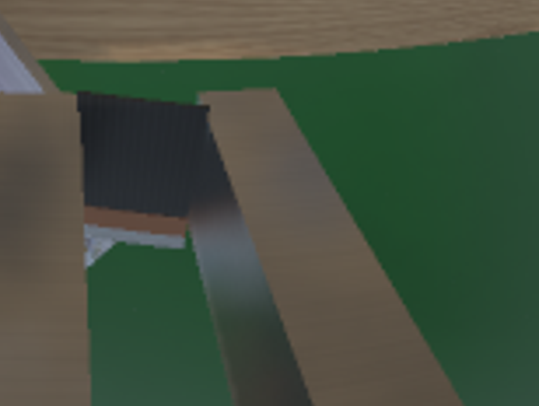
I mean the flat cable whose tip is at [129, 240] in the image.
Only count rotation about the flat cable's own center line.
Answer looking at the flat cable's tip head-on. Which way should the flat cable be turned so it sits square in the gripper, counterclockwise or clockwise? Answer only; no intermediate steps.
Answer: Clockwise
